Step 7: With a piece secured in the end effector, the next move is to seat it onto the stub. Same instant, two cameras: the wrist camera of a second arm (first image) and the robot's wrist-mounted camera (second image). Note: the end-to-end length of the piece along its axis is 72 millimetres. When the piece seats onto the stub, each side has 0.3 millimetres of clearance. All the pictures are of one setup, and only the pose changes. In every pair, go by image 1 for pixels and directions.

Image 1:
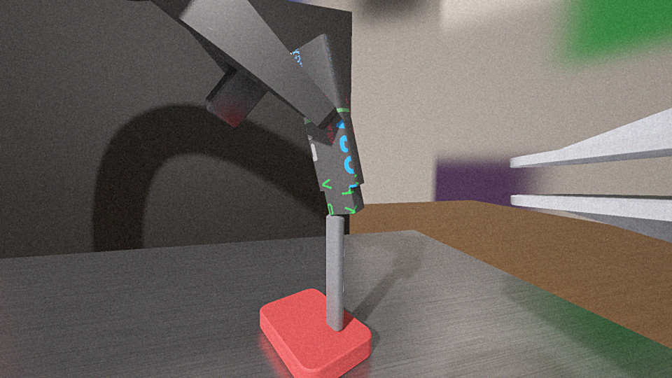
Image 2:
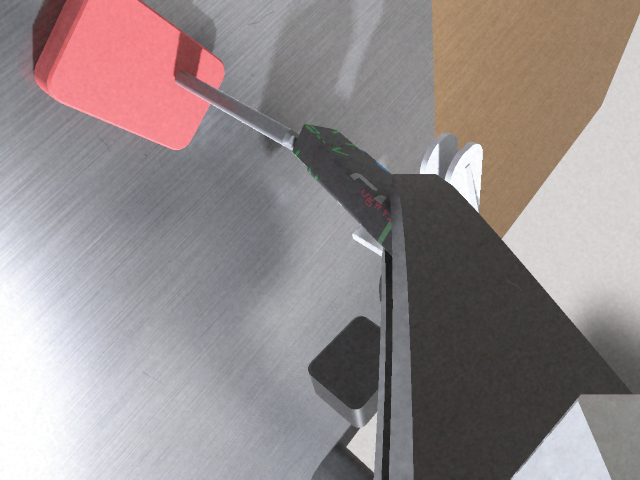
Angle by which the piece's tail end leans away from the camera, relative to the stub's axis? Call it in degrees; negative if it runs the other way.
-2

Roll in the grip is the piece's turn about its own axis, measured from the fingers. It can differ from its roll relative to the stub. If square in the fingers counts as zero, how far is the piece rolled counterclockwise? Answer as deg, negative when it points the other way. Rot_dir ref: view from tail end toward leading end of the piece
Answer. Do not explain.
-27

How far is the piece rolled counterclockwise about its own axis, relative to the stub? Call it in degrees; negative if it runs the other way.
19

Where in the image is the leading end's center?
(347, 211)

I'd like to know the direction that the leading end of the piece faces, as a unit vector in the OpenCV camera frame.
[0.21, 0.97, 0.13]

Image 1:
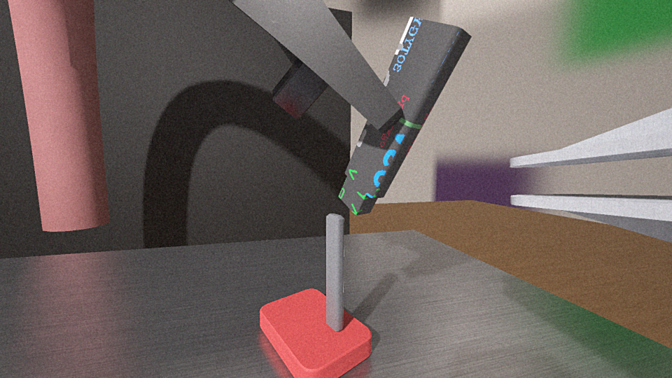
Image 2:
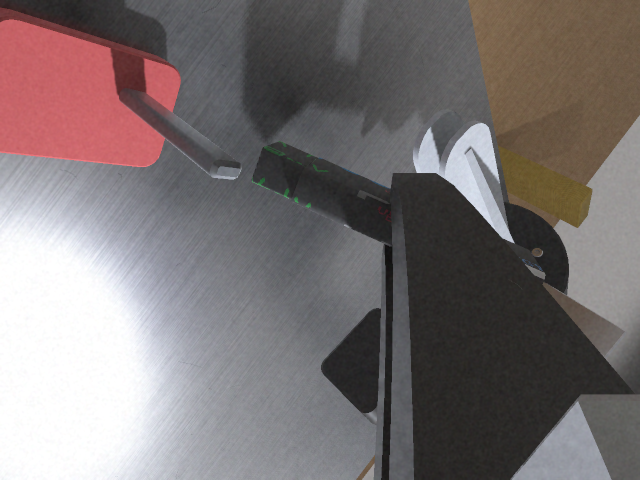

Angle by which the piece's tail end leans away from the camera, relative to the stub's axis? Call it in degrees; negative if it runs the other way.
-24

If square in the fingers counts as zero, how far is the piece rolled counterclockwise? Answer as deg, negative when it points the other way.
-26

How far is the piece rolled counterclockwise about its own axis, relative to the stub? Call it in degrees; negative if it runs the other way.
2

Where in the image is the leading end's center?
(353, 204)

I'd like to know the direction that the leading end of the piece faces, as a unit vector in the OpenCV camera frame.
[-0.34, 0.81, 0.48]

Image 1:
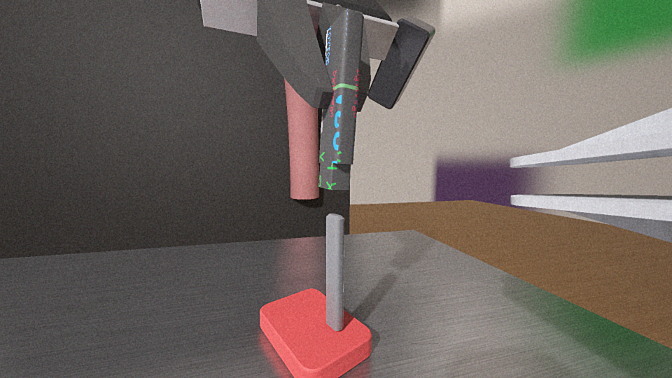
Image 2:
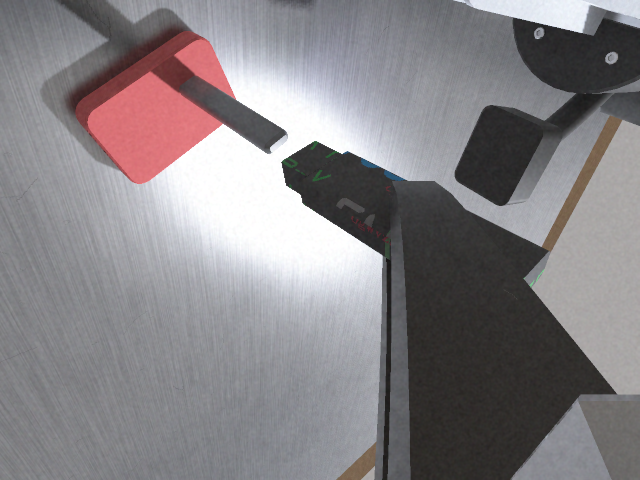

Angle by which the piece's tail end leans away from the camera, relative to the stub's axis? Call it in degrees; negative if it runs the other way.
0

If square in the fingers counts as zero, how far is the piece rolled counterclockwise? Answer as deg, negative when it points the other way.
5

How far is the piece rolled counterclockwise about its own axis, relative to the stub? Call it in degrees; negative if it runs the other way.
-12

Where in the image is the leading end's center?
(333, 188)

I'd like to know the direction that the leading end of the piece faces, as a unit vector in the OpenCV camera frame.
[-0.07, 0.99, 0.10]

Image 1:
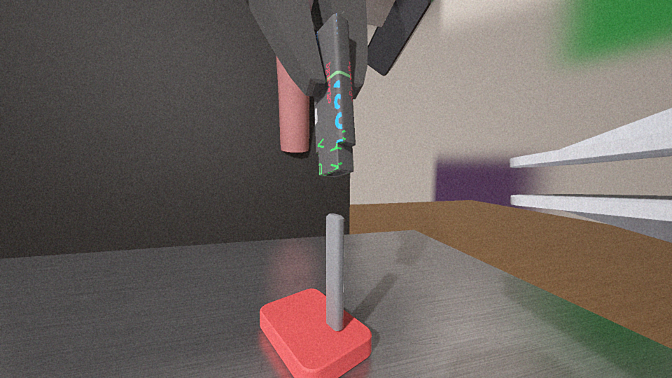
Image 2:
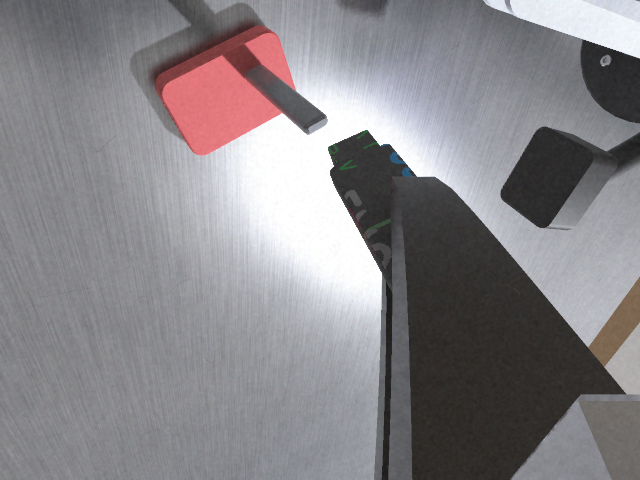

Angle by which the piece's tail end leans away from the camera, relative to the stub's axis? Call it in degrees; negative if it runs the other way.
14

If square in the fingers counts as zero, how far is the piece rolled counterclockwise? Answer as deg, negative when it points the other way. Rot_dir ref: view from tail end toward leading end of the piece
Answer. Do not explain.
17

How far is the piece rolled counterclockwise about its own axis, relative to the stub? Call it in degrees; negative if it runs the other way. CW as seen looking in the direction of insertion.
2

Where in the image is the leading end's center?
(336, 173)

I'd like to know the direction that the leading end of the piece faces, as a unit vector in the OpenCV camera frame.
[0.05, 0.99, -0.14]

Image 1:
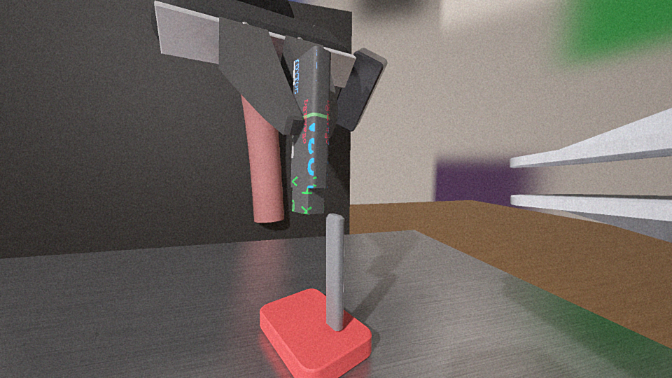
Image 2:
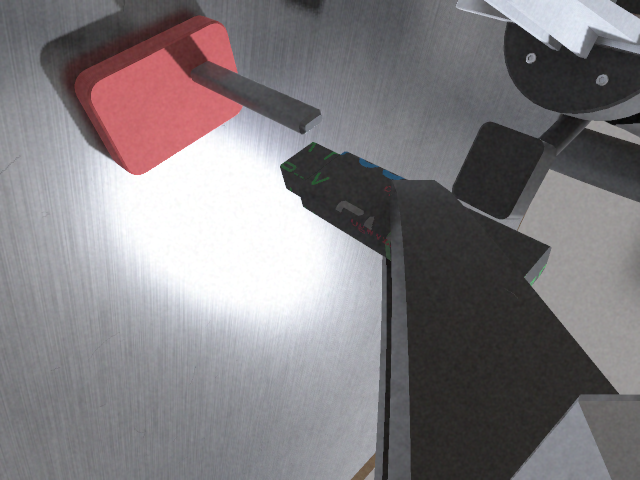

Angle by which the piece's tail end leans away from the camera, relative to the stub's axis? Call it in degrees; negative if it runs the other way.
5

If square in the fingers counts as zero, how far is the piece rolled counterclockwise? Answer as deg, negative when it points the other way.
9

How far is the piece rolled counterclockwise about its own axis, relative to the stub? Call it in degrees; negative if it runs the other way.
1

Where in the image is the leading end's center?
(307, 212)

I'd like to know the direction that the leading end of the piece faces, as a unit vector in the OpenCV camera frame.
[-0.03, 1.00, 0.02]

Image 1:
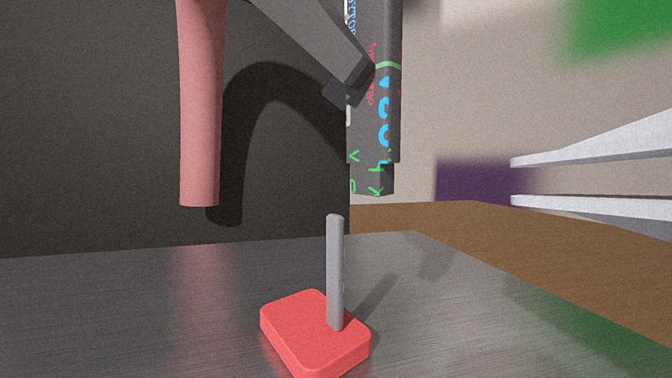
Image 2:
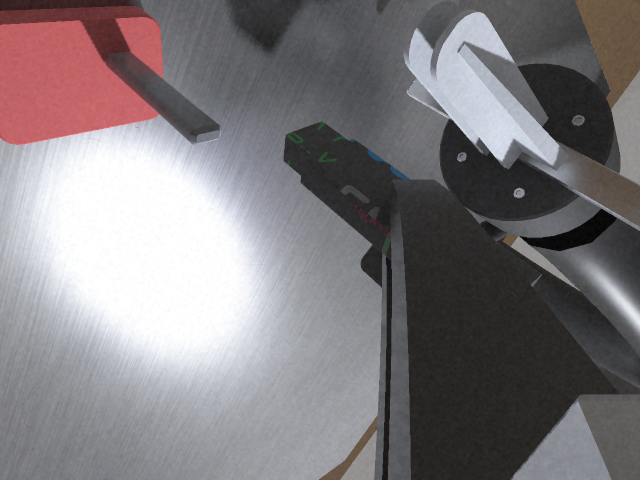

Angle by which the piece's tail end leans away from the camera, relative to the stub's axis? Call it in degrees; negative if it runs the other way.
-2

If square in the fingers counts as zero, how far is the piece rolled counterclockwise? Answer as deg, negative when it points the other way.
-4

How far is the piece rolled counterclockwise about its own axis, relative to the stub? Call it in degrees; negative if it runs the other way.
5

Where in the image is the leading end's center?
(371, 193)

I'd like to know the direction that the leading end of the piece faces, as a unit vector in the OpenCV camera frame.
[0.02, 0.99, 0.14]
